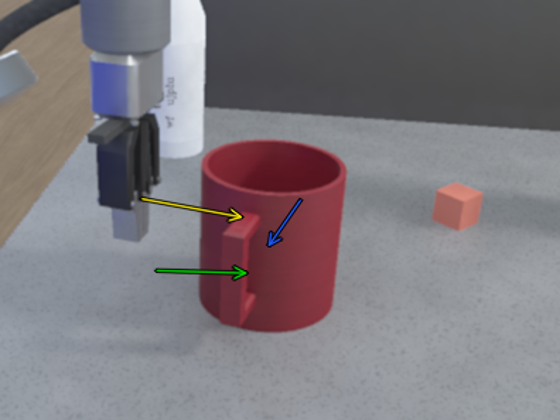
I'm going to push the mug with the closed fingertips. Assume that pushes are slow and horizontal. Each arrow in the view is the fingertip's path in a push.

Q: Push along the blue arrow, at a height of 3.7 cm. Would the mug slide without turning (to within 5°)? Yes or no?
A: Yes
